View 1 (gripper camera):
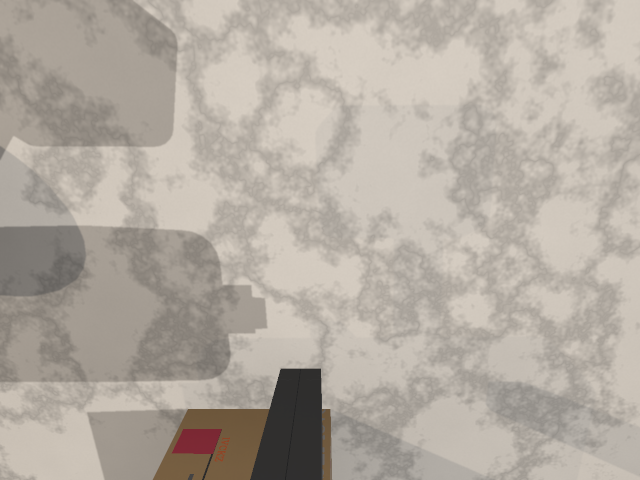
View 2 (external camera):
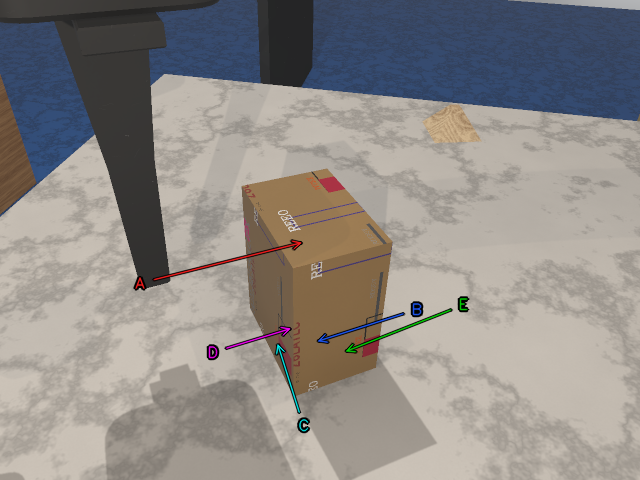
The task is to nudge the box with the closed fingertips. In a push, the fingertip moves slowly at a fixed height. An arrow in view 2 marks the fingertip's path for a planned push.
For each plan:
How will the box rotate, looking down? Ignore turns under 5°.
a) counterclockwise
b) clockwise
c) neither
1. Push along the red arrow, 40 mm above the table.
b
